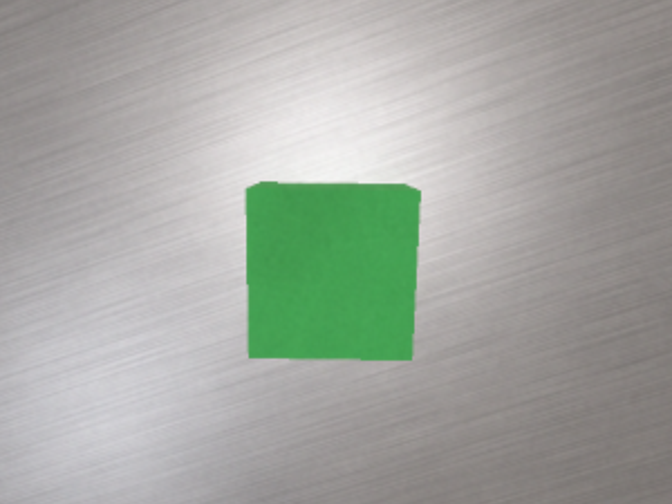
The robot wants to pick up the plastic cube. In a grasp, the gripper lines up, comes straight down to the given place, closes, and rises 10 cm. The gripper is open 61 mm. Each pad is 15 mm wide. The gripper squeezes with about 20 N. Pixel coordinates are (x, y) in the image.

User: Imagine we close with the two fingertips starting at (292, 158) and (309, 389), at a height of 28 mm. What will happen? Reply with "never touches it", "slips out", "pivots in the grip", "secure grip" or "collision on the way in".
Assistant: secure grip
